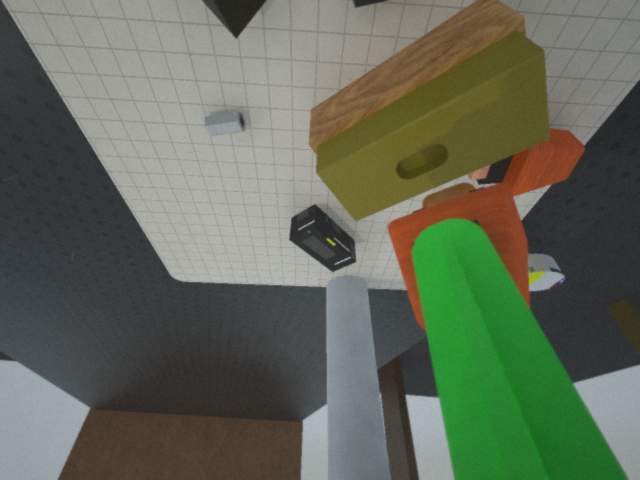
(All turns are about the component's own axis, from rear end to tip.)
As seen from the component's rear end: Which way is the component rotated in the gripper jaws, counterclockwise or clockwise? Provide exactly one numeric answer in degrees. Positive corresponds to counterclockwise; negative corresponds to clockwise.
3

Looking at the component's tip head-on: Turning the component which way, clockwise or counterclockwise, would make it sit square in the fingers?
Counterclockwise

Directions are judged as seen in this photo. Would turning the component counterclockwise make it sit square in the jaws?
No
